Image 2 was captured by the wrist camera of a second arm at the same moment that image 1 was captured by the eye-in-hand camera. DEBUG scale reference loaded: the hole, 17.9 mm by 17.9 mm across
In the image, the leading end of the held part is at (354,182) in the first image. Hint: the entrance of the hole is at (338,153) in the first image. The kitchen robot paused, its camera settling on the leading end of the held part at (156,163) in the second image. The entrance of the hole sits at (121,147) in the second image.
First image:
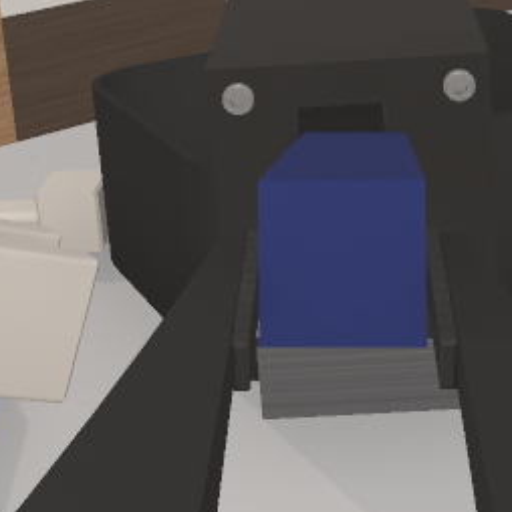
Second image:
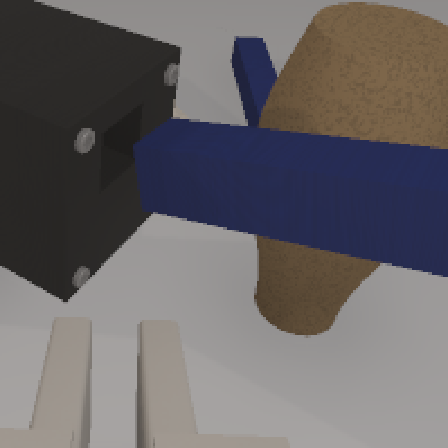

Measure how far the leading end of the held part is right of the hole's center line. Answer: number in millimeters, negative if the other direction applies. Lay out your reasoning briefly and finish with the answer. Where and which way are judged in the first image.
Tip at (354,182), hole at (338,153)
Gap along the axis ≈ 8.9 mm
Pushed straight in, it lands at (354,165)
Its miss has a component of 15.3 px right
Scale that way ≈ 5.61 px/mm
Offset = 15.3 / 5.61 = 2.7 mm
Final answer: 2.7
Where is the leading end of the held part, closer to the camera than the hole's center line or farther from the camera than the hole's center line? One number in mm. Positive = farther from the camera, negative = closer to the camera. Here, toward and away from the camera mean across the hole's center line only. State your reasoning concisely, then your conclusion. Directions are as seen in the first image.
The first image: tip at (354,182), hole at (338,153)
The second image: tip at (156,163), hole at (121,147)
Let g be the gap along the axis, d the offset away from the first image's camera, and s the offset to the right in the first image
s ≈ 2.7 mm
In the first image it looks 5.0 mm out along the axis: 0.32 g + 0.95 d - 0.02 s = 5.0
In the second image it looks 9.6 mm out along the axis: 0.91 g + 0.25 d + 0.34 s = 9.6
Solving: g = 8.9 mm, d = 2.3 mm
Final answer: 2.3
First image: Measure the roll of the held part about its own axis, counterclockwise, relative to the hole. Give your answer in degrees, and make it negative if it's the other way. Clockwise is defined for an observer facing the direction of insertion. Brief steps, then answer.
Across its tip, its midline runs from (304,182) to (405,182)
Matched to the hole, that would run from (304,185) to (405,179)
So it's rolled about 3° clockwise
Final answer: -3
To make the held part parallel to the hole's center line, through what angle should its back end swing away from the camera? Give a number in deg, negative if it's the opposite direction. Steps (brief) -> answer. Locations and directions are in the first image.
If it were straight, the held part would be seen about 20° from end-on
It's seen about 5° from end-on
Its back end leans 20 - 5 = 15° closer to the camera, so its tip points farther from the camera
Final answer: 15
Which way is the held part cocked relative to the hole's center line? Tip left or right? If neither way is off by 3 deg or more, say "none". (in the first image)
none
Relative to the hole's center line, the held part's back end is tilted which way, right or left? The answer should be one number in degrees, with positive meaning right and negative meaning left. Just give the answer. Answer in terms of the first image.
-1
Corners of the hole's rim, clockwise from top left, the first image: (284,108), (386,102), (391,198), (292,204)
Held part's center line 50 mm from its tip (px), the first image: (350,213)
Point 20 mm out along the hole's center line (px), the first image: (339,193)
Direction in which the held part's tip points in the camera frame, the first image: [0.05, 0.00, 1.00]
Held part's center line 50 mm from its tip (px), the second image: (367,197)
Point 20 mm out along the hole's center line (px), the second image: (192,177)
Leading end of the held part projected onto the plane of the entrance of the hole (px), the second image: (126,150)
